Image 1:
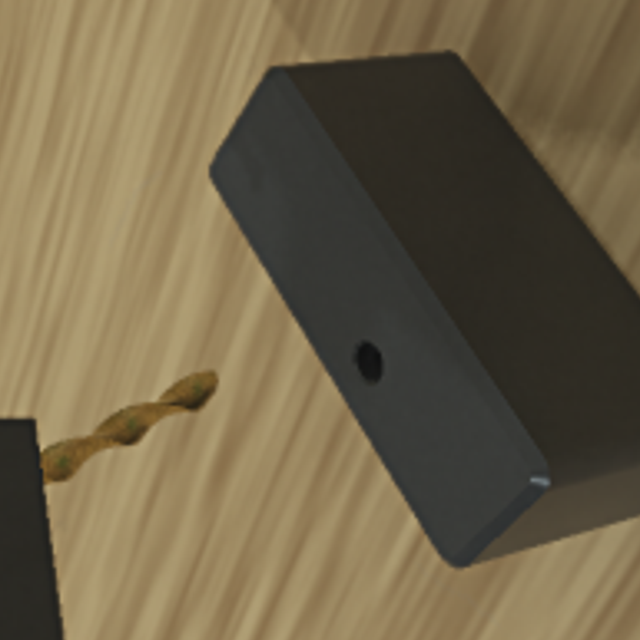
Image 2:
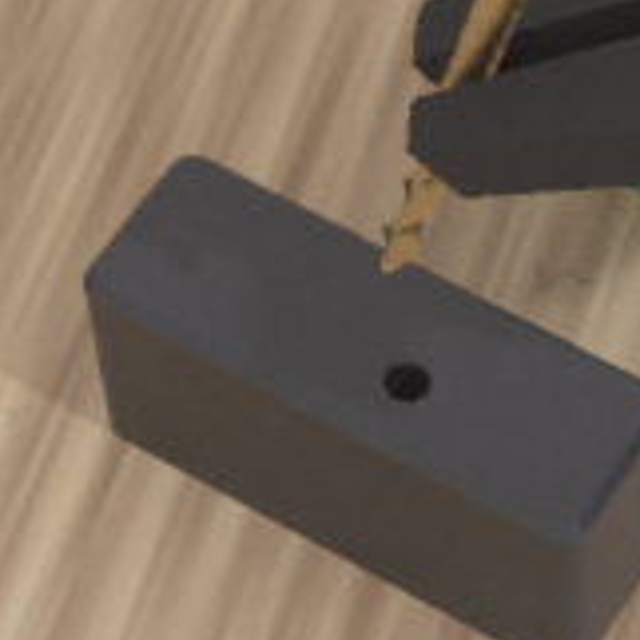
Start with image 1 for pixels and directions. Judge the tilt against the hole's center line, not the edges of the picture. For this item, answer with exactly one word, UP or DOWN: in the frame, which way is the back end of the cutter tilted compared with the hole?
DOWN

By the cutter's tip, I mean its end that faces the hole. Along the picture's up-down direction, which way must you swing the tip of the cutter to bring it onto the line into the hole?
Downward

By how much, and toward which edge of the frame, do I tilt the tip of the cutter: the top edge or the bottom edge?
12° toward the bottom edge

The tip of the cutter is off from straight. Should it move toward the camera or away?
toward

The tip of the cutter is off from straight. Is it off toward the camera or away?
away

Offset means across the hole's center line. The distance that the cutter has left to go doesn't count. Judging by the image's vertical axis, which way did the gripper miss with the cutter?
Up

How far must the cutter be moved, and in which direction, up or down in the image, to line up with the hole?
1.1 mm down
